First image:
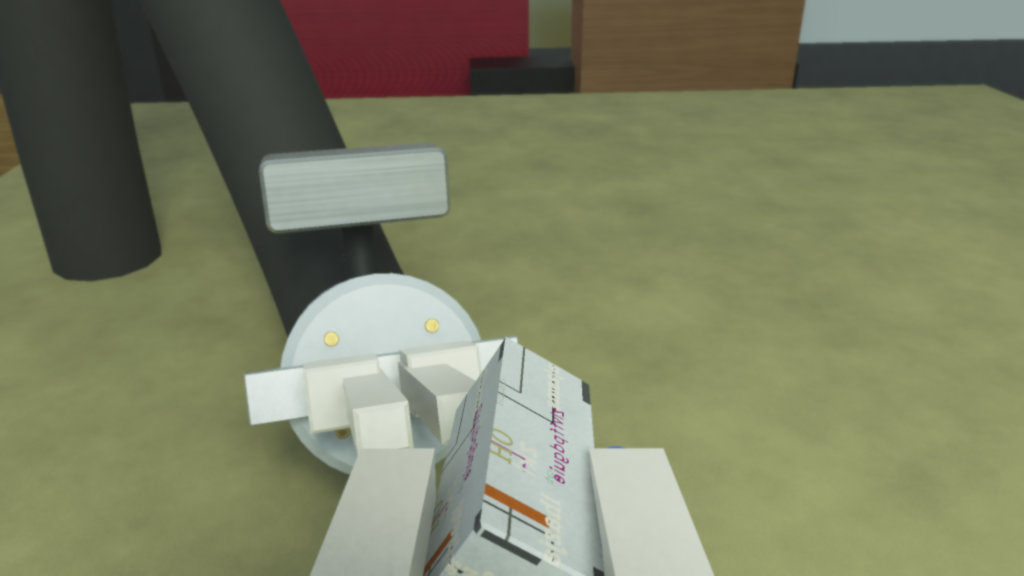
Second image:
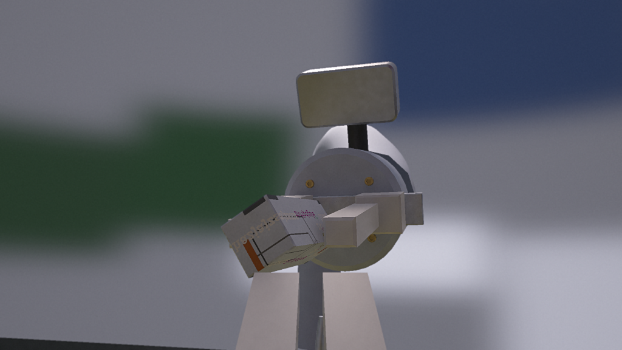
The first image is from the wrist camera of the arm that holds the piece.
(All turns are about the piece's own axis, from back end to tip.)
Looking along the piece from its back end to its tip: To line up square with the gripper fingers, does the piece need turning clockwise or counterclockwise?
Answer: Counterclockwise
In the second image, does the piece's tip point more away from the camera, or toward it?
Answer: Toward
